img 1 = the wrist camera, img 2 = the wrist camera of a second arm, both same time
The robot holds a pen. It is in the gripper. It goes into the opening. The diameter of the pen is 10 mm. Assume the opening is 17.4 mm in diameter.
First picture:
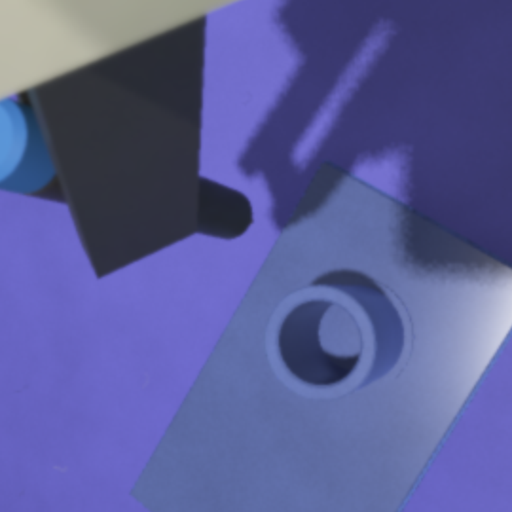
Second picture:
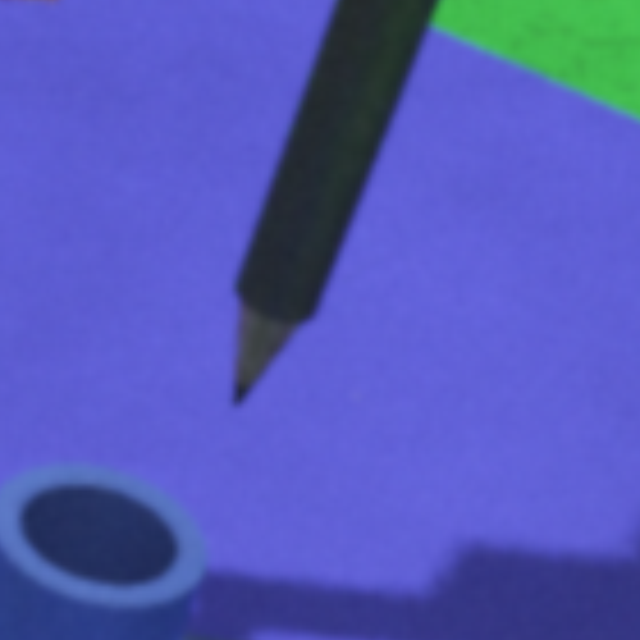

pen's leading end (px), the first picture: (251,221)

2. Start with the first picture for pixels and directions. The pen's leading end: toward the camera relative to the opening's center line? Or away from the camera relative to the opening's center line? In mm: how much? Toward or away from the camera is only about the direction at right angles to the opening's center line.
away, 13.6 mm

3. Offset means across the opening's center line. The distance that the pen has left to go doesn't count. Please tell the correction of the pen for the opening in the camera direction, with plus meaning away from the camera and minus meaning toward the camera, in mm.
-13.6 mm
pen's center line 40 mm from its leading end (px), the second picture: (349,100)
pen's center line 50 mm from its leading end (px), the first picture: (155,191)

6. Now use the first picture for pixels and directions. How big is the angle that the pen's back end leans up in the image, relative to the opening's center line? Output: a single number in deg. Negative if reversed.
1
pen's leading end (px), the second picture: (235,404)
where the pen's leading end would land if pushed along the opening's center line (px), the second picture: (228,427)
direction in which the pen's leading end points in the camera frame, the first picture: [0.37, 0.13, 0.92]
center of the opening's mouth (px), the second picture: (100,529)
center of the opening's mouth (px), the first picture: (318,342)
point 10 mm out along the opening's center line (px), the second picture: (121,455)
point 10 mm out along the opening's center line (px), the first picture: (304,346)
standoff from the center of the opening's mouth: 3.4 mm

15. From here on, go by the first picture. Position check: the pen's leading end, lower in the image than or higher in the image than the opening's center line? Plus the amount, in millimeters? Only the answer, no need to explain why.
higher, 25.1 mm

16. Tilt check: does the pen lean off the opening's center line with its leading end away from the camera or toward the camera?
away

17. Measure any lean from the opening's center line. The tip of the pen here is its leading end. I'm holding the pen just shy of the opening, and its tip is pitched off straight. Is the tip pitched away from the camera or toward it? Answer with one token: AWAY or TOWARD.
AWAY
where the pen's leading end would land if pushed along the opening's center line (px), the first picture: (256,222)
